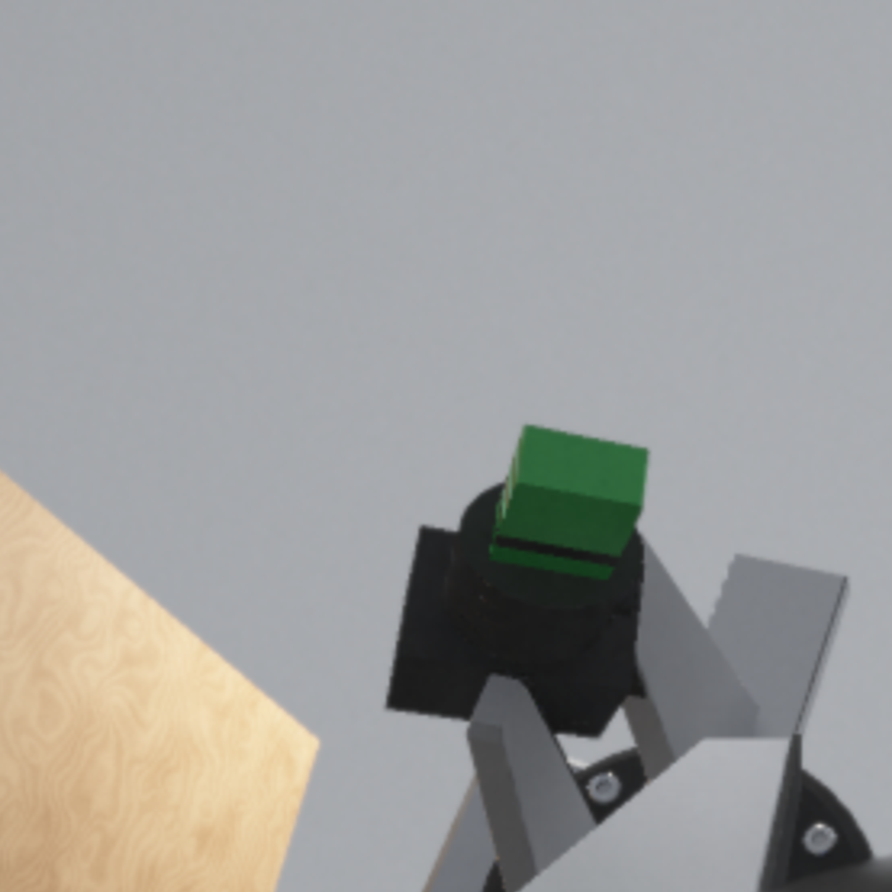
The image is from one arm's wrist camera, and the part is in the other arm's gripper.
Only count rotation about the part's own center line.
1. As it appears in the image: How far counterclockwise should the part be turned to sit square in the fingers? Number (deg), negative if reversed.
-14
